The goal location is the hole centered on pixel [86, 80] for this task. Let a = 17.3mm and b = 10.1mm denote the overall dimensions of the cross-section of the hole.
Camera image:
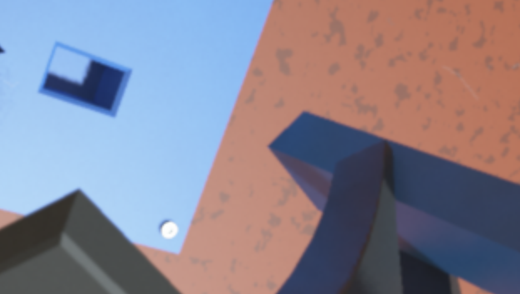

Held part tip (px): (310, 161)
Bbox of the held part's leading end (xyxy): [266, 110, 351, 209]
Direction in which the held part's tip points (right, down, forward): [-0.55, -0.26, 0.79]
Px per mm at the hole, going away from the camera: 4.2
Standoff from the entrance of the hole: 81 mm
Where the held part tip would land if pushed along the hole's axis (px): (136, 81)
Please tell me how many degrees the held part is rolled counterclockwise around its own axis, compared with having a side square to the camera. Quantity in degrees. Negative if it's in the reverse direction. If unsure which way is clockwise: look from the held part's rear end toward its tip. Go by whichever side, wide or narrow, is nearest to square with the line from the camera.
-26
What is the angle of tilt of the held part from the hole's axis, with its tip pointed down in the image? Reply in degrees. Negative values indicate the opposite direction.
1
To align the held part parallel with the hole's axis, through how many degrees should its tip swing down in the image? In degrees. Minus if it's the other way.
-1
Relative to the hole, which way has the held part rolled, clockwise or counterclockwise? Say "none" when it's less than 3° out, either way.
Clockwise
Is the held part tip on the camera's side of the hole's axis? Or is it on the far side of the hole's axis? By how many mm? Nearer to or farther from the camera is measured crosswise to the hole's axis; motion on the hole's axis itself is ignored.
Far side, 11 mm
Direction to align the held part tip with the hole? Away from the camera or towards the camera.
Towards
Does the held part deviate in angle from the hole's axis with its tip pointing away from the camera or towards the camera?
Away
